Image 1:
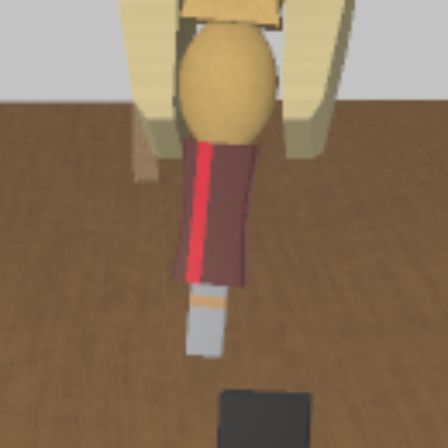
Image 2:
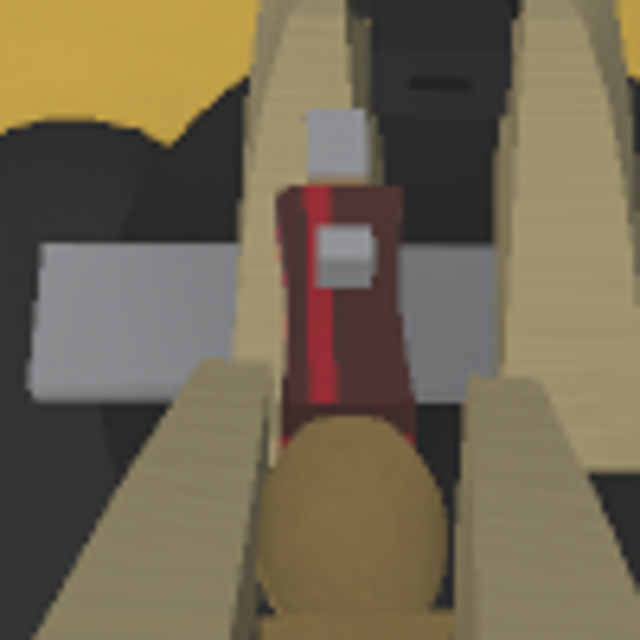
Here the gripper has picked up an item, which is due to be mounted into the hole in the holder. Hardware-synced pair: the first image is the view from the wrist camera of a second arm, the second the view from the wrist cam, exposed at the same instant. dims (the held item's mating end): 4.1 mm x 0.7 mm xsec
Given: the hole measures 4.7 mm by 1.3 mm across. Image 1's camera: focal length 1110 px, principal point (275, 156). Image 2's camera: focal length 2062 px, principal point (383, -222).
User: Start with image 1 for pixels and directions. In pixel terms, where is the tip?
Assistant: (203, 355)
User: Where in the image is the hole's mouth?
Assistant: (266, 394)
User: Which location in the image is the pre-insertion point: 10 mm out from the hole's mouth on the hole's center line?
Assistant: (271, 302)
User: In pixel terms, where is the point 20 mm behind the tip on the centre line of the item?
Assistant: (219, 175)
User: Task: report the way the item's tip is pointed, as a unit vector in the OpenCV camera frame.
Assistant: [-0.09, 1.00, 0.03]
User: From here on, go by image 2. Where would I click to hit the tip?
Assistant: (335, 112)
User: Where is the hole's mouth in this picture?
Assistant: (440, 84)
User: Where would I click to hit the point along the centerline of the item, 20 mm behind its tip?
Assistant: (344, 376)
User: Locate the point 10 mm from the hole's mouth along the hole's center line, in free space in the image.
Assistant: (443, 192)
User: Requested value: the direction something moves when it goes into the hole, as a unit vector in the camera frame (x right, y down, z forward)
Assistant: [0.00, -0.59, 0.81]
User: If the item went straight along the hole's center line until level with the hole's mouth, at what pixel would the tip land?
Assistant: (336, 72)
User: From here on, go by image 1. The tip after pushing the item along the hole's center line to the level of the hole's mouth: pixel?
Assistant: (201, 390)
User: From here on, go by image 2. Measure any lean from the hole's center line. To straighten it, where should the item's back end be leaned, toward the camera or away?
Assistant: It should be leaned toward the camera.
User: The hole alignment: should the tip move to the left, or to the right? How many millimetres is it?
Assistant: Right, 7.2 mm
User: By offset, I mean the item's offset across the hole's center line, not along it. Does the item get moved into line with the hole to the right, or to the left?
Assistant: right
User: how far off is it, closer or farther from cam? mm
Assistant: closer, 1.1 mm
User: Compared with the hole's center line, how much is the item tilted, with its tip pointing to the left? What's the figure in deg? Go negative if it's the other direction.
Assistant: 3
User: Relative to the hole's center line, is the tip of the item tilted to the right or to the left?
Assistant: Left
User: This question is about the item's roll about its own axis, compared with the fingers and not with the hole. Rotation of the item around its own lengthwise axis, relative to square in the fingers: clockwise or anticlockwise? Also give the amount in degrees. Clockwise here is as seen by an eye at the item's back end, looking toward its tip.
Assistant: Can't tell exactly from this view: probably between 16° clockwise and 20° anticlockwise. I'd look again from closer, or from another side.
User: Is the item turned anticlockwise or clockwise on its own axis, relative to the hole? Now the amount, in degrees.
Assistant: Can't tell exactly from this view: probably between 13° clockwise and 23° anticlockwise. I'd look again from closer, or from another side.
